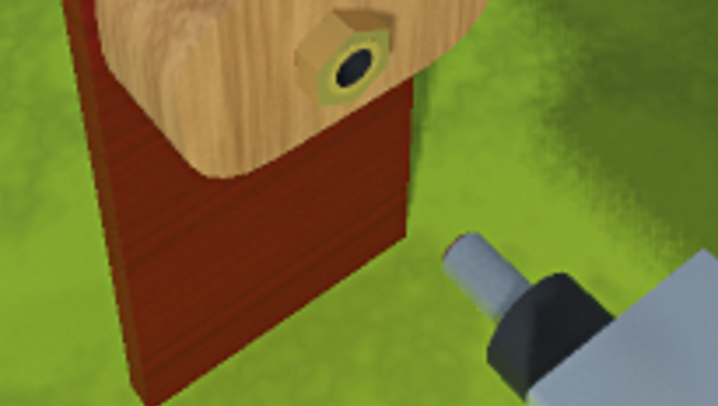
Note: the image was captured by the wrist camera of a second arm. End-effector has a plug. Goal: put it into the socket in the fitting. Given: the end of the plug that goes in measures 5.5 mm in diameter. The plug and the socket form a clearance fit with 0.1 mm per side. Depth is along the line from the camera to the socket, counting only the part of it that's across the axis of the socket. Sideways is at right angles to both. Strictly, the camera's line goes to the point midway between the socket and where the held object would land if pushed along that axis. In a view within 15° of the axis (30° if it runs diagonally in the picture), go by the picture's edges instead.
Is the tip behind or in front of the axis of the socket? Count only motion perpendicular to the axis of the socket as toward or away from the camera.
in front

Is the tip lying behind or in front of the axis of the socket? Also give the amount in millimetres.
4.8 mm in front

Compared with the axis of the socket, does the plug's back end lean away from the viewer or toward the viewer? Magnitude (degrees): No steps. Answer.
2 degrees toward

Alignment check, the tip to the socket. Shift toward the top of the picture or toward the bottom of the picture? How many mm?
6.1 mm up

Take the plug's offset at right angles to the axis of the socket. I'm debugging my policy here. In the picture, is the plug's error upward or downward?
Downward
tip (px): (456, 248)
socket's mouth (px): (354, 68)
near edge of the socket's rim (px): (345, 58)
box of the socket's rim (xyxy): [335, 48, 372, 87]
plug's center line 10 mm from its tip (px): (523, 313)
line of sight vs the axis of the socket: 59 degrees
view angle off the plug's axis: 64 degrees
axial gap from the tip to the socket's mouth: 27.2 mm
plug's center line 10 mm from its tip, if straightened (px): (522, 316)
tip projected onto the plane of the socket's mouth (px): (302, 90)
